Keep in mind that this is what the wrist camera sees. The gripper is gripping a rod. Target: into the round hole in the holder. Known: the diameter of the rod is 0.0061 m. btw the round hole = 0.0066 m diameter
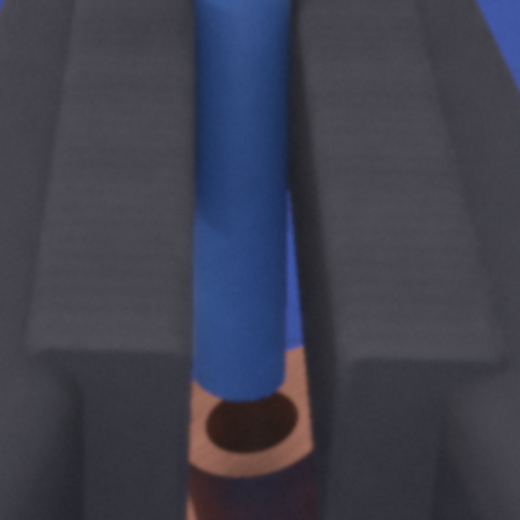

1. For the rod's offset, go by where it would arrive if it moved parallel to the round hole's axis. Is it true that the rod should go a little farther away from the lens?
Yes

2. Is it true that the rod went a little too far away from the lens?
No

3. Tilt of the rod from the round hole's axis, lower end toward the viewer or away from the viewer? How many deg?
Toward, 8 deg

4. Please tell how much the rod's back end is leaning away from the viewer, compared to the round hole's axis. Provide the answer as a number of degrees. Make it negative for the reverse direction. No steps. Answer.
+8

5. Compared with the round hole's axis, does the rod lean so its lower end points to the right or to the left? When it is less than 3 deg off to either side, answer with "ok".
Left

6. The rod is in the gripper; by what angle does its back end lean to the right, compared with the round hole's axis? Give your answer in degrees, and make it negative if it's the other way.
+11
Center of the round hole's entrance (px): (251, 420)
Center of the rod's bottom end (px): (239, 379)
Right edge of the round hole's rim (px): (298, 410)
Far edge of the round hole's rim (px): (244, 390)
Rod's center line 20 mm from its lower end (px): (241, 96)
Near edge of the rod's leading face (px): (246, 403)
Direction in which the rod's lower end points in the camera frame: [0.01, 0.96, 0.28]
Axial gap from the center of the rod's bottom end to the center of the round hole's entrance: 5.0 mm
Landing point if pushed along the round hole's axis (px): (252, 436)
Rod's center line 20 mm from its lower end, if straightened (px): (183, 123)
